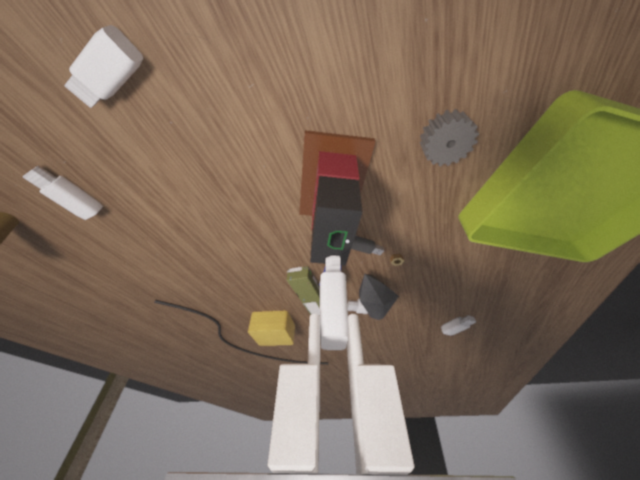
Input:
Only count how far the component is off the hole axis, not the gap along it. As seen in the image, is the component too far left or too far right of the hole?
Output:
Too far left

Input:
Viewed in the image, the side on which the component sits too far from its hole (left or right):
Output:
Left

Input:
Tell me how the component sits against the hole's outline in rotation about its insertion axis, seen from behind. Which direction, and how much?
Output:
Counterclockwise, 6 degrees

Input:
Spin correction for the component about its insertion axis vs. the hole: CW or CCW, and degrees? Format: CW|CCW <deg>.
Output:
CW 6

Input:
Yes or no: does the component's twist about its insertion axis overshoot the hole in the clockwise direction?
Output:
No

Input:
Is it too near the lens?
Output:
No

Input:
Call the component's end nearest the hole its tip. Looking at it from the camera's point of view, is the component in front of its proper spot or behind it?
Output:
behind
